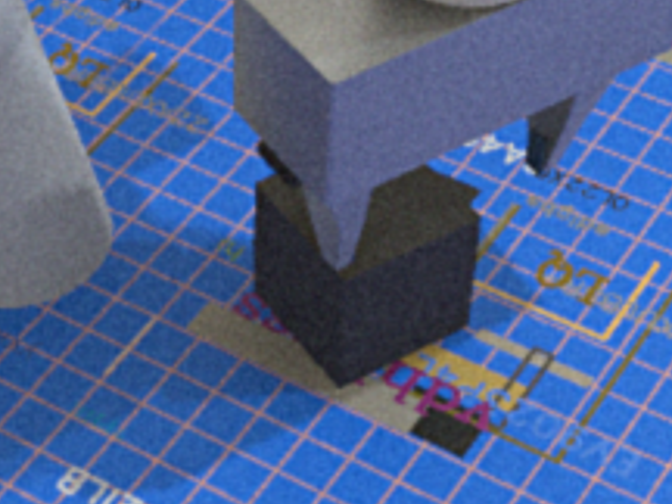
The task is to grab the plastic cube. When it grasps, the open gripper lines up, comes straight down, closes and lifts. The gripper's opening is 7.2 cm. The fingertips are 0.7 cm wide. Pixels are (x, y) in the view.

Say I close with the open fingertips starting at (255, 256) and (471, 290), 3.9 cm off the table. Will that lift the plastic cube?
No
